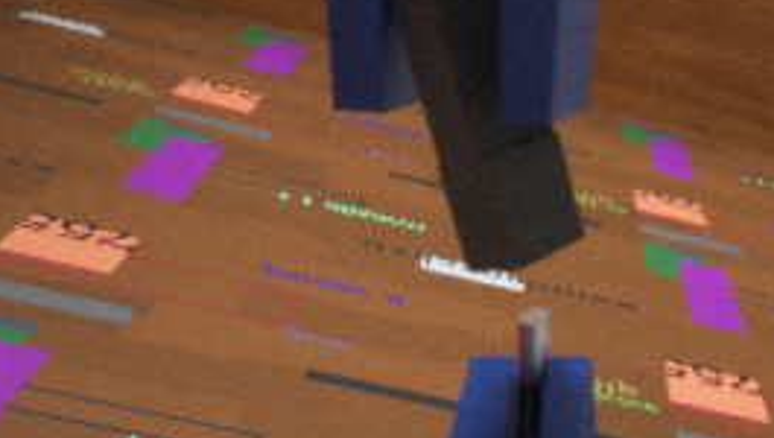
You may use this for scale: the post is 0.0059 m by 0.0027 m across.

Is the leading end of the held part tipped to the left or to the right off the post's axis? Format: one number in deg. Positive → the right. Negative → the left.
16

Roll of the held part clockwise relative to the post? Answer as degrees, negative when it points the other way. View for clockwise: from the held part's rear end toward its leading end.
27

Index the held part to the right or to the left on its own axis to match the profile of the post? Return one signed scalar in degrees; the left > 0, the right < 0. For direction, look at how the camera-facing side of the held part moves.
-27

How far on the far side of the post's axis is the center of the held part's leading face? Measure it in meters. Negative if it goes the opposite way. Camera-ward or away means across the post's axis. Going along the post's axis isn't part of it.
-0.0032

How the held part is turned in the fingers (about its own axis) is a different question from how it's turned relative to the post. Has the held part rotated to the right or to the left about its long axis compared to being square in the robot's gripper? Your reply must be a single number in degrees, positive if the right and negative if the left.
-27

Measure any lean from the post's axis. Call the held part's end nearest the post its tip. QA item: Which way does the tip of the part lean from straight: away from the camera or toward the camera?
The tip leans 4° toward the camera.
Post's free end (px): (534, 316)
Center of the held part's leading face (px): (527, 255)
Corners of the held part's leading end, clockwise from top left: (466, 274), (534, 241), (588, 236), (520, 271)
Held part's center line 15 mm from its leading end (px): (489, 119)
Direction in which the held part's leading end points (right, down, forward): [0.24, 0.91, 0.34]
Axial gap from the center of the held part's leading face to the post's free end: 0.0080 m
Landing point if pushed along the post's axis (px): (526, 325)
